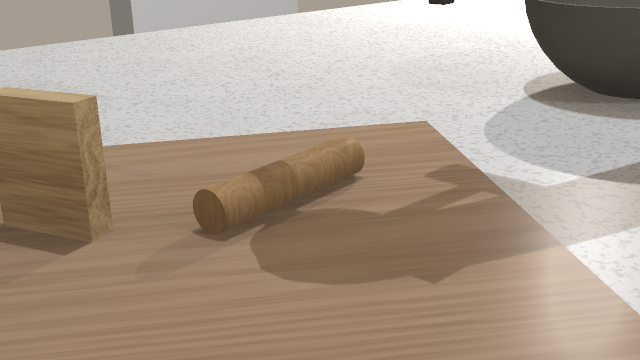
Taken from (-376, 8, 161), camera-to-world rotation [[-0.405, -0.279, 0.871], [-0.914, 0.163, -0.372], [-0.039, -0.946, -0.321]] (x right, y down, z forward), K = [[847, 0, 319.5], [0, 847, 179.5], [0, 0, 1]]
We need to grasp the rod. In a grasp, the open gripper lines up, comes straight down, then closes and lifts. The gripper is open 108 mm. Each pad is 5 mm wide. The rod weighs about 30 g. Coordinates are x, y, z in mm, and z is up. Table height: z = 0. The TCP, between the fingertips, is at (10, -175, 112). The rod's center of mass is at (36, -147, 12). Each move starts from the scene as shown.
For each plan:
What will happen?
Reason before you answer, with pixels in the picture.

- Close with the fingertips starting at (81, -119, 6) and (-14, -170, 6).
Open fingertips: (211, 176) and (363, 211)
Their height above the table: 6 mm
Way in: clear.
The fingers overlap it by 18 mm from their tips.
Width at the pads: 23 mm
Once gripped, the pads press on it head-on.
Weight: about 30 g
Center of mass: (285, 180), 4 mm horizontally from the middle of where it's gripped
The pads can hold that.
Answer: It's held firmly, and lifts cleanly.

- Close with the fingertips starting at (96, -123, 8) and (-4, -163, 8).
Open fingertips: (211, 165) and (342, 204)
Their height above the table: 8 mm
Way in: clear.
The fingers overlap it by 16 mm from their tips.
Width at the pads: 23 mm
Once gripped, the pads press on it head-on.
Weight: about 30 g
Center of mass: (285, 180), 1 mm horizontally from the middle of where it's gripped
The pads can hold that.
Answer: It's held firmly, and lifts cleanly.

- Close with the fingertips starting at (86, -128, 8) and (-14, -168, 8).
Open fingertips: (223, 169) and (359, 209)
Their height above the table: 8 mm
Way in: clear.
The fingers overlap it by 16 mm from their tips.
Width at the pads: 24 mm
Once gripped, the pads press on it about 5° from head-on.
Weight: about 30 g
Center of mass: (285, 180), 0 mm horizontally from the middle of where it's gripped
The pads can hold that.
Answer: It's held firmly, and lifts cleanly.
